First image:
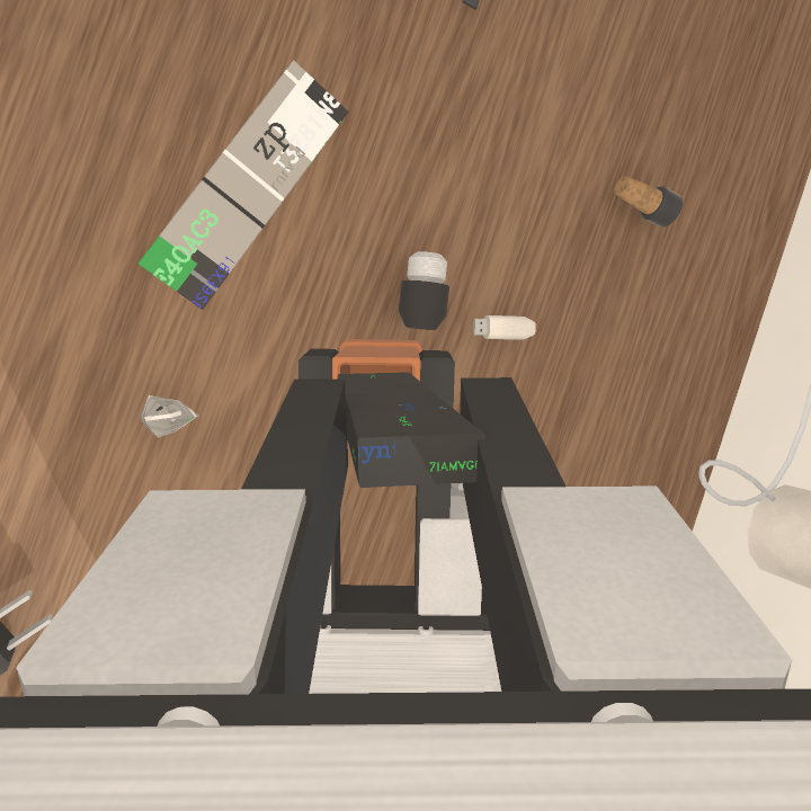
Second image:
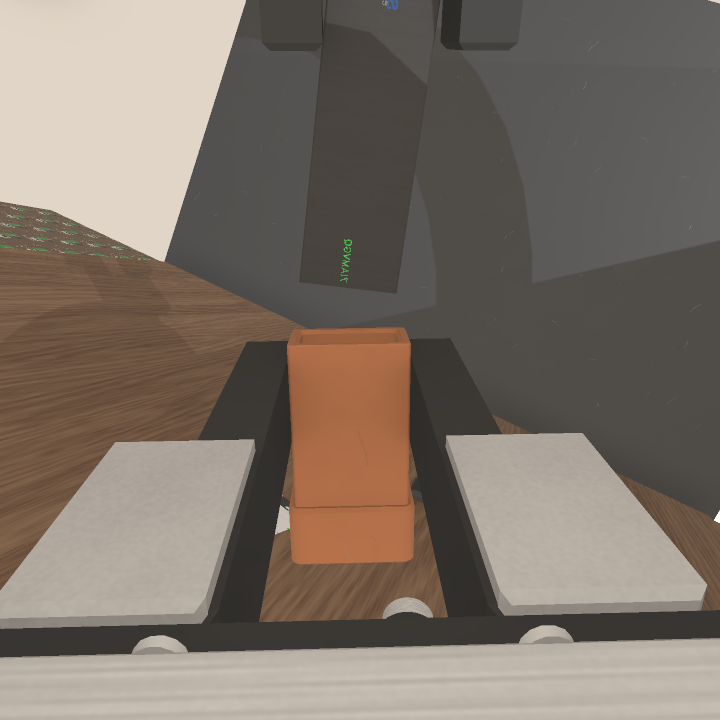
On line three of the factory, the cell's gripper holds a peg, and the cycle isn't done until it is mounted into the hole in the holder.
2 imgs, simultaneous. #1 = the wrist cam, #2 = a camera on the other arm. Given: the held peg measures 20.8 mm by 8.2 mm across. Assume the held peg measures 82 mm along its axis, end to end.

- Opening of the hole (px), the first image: [376, 380]
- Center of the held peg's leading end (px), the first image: [374, 387]
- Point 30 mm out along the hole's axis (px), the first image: [371, 396]
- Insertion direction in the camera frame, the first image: [0.00, -0.17, 0.99]
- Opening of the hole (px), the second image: [348, 335]
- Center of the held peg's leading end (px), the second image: [347, 284]
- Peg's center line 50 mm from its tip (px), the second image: [379, 26]
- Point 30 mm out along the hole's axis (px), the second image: [346, 196]
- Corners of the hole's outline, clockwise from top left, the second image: [301, 331], [395, 329], [399, 340], [298, 342]
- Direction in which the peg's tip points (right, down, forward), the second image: [-0.13, 0.94, 0.31]
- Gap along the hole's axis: 12 mm
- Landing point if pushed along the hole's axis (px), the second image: [348, 336]
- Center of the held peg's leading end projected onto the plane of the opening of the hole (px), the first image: [376, 381]

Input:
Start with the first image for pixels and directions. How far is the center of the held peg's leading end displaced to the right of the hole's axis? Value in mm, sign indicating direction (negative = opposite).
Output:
0

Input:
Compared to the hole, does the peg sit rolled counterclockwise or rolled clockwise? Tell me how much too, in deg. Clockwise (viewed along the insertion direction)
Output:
Counterclockwise, 1 degree

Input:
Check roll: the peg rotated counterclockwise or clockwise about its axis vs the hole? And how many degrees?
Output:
Counterclockwise, 1 degree

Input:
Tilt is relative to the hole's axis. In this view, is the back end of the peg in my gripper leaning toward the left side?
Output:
No

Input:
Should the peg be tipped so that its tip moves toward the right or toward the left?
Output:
Its tip should move toward the right.

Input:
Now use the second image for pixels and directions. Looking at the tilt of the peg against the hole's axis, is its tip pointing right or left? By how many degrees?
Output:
Left, 8 degrees

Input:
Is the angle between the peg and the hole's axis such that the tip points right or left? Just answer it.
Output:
Left
